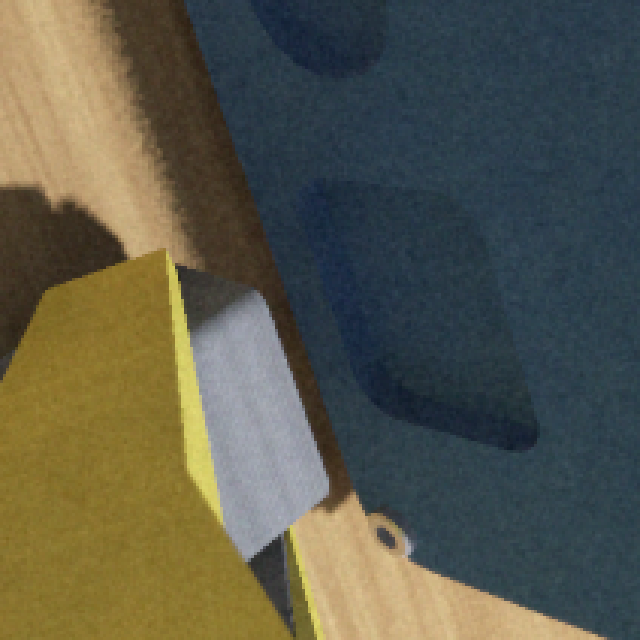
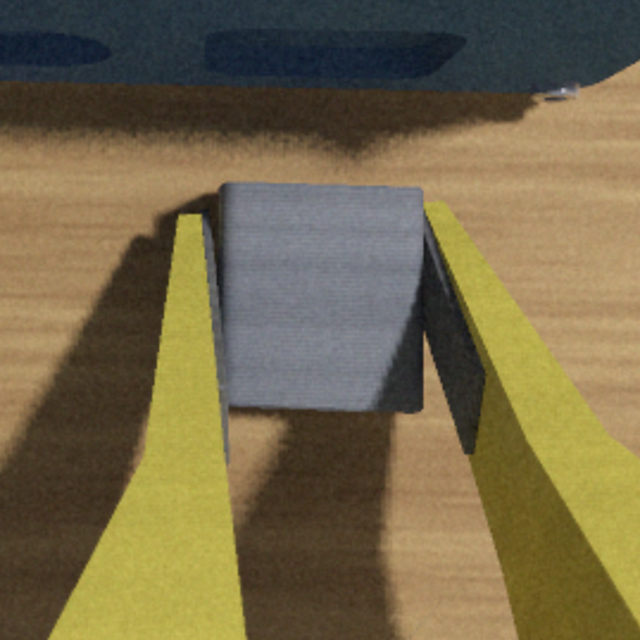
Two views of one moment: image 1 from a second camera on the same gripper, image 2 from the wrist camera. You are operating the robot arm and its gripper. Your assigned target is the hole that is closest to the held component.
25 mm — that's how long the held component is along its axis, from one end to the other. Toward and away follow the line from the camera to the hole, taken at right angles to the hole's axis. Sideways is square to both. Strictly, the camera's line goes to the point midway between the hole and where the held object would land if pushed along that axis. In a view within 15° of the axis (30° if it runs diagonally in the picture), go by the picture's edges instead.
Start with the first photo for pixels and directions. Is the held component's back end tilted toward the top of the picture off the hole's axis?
Yes
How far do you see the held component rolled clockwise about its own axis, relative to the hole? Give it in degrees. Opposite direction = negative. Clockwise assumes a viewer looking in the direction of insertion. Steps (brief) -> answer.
Across its leading end, its midline runs from [205, 272] to [276, 467]
Matched to the hole, that would run from [205, 272] to [276, 467]
So it's rolled about 0°
Answer: 0
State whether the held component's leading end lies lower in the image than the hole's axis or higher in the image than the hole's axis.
Higher
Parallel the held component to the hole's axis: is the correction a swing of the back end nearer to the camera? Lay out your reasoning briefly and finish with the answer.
If it were straight, the held component would be seen about 60° from end-on
It's seen about 65° from end-on
Its back end leans 65 - 60 = 5° further from the camera, so its leading end points nearer to the camera
Answer: Yes
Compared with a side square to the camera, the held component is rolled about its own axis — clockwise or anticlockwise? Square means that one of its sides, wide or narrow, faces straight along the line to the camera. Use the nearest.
Clockwise
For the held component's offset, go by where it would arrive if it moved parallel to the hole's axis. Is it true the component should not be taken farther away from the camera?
Yes
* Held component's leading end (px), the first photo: [241, 372]
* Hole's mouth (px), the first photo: [413, 313]
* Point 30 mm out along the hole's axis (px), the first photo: [192, 509]
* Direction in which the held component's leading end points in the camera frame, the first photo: [0.76, -0.43, 0.49]
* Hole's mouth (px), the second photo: [326, 56]
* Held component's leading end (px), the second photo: [314, 186]
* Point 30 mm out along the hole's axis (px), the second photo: [327, 326]
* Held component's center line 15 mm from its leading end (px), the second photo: [313, 312]
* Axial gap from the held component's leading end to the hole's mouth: 13.6 mm
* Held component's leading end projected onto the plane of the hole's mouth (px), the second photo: [314, 76]
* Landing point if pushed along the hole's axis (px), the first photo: [332, 296]
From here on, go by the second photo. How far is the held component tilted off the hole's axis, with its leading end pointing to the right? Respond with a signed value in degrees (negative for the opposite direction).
1
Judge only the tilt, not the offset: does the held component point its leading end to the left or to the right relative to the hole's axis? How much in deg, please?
1° right
